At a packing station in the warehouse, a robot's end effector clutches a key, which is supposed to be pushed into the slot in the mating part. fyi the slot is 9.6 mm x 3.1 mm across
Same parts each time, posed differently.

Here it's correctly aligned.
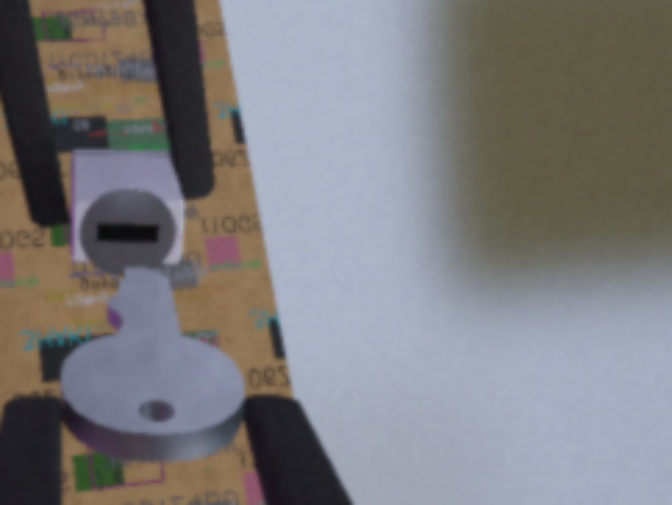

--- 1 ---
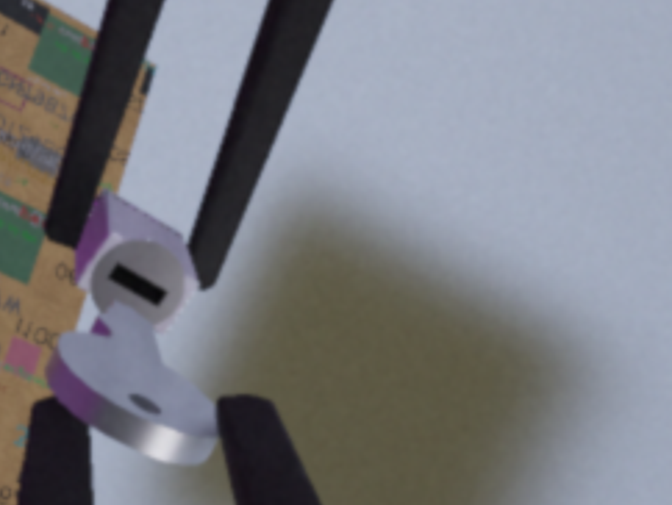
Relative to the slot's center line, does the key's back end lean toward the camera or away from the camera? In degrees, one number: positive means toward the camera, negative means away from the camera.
5.3
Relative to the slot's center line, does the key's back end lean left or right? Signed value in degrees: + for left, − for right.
-1.0
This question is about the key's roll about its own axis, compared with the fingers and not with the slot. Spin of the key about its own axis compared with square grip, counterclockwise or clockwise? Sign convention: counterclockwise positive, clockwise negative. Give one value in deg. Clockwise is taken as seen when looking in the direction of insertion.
-25.0
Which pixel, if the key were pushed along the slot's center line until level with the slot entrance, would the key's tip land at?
(112, 271)
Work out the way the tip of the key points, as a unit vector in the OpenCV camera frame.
[-0.08, -0.13, 0.99]

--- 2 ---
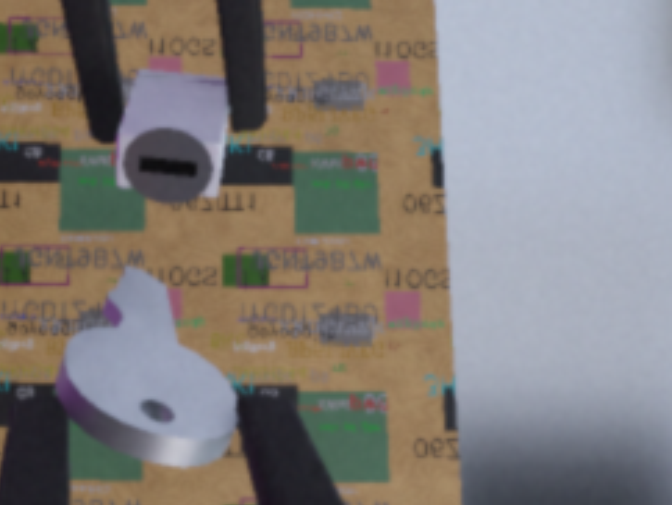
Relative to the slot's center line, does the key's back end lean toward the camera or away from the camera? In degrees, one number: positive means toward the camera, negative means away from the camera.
14.8
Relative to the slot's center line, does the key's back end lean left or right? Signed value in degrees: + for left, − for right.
-9.8
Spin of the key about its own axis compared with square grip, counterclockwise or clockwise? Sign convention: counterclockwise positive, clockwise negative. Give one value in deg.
-15.9
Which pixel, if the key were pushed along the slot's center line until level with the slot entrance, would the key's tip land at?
(156, 166)
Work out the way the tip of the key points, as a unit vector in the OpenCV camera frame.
[-0.07, -0.30, 0.95]

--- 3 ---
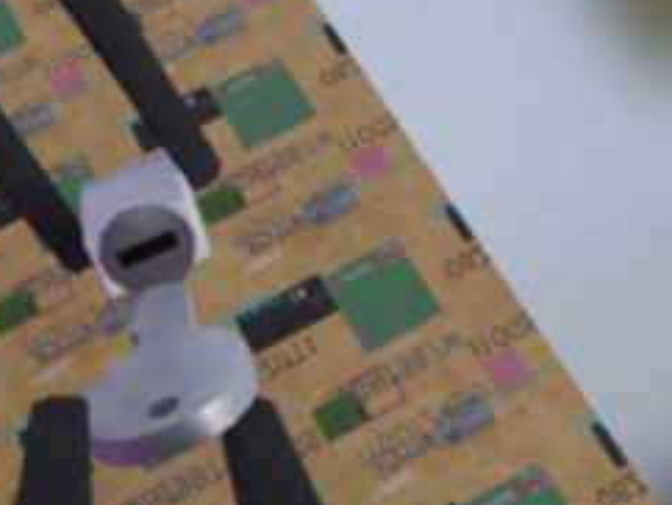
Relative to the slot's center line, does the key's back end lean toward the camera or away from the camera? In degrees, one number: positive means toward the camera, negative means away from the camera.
5.8
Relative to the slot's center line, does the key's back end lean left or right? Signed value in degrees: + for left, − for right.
2.0
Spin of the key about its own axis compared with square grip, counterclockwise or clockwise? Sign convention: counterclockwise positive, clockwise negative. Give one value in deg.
25.4
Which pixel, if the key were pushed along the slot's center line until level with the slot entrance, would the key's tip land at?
(150, 258)
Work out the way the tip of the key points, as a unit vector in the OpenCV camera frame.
[-0.02, -0.21, 0.98]

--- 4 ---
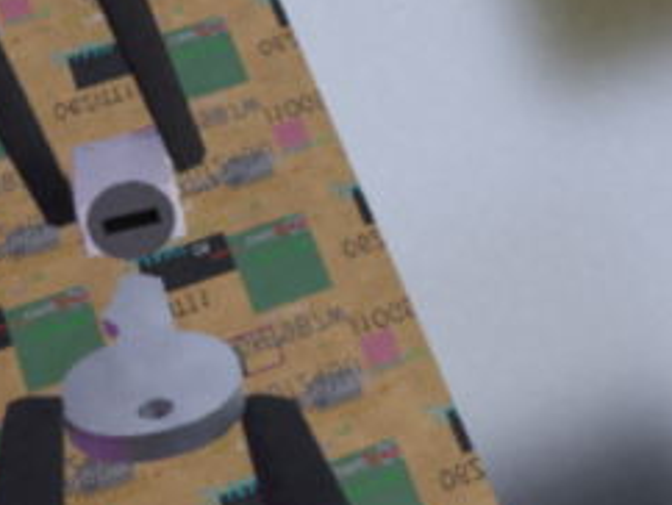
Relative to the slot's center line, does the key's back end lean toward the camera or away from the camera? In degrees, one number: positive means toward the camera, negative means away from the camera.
7.0
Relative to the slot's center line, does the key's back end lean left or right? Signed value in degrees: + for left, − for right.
-1.6
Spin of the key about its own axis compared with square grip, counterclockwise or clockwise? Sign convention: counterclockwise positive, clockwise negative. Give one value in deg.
12.6
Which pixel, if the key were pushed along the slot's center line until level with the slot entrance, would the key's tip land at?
(115, 198)
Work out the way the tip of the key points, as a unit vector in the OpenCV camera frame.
[-0.10, -0.26, 0.96]

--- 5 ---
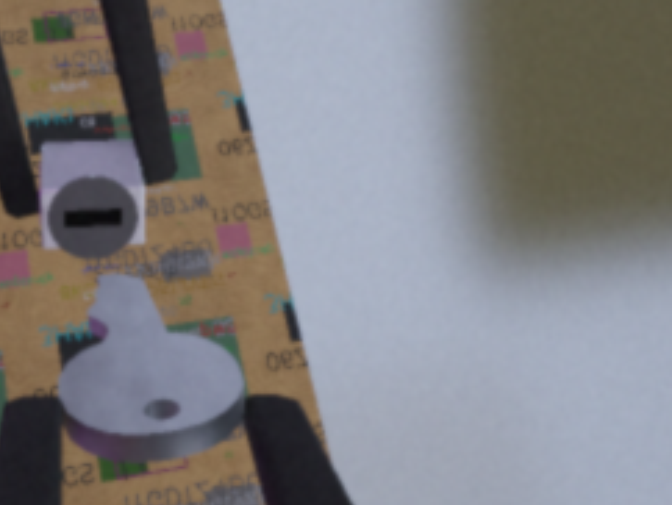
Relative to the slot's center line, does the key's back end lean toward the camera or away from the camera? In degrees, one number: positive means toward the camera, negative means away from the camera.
1.0
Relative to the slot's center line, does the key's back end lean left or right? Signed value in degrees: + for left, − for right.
-7.4
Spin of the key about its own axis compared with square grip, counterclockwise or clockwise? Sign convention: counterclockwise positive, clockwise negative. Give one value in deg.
6.4
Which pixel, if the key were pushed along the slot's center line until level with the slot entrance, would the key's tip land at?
(100, 212)
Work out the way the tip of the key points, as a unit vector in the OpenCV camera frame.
[-0.20, -0.27, 0.94]

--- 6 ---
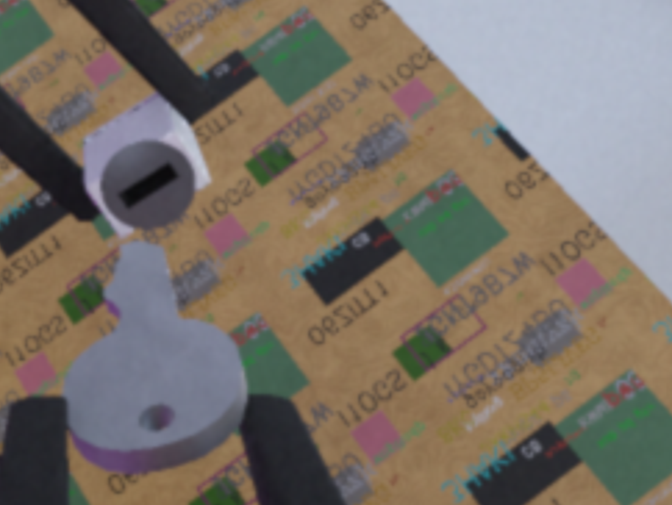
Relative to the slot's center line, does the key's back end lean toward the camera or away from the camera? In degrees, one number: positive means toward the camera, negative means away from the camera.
-7.8
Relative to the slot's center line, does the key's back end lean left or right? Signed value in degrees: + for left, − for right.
-0.1
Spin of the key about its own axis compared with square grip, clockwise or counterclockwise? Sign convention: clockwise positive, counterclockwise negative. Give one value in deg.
-15.9
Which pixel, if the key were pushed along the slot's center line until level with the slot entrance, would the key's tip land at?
(123, 200)
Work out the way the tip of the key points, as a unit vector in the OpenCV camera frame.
[-0.10, -0.42, 0.90]

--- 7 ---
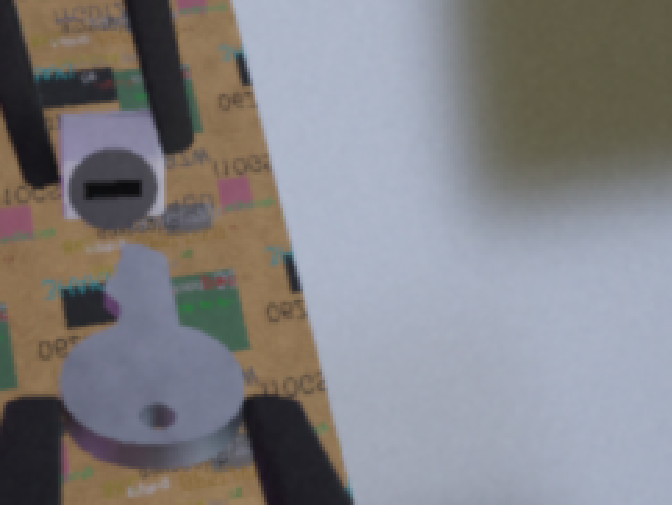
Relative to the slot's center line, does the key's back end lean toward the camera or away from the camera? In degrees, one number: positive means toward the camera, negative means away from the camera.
-4.3
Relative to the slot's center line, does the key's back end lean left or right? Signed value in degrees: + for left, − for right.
-0.1
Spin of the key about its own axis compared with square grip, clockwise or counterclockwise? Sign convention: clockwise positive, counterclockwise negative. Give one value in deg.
-2.0
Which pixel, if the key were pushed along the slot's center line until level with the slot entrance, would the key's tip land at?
(118, 170)
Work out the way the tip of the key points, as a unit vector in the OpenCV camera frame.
[-0.09, -0.41, 0.91]
